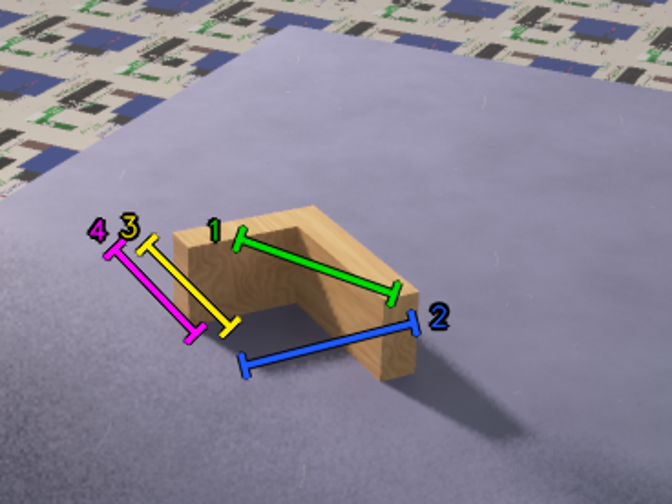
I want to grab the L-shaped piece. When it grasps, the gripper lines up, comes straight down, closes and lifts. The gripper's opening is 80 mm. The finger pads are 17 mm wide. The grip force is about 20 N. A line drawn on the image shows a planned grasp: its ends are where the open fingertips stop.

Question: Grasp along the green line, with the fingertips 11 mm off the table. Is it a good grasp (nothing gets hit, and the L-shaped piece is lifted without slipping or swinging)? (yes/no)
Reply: no
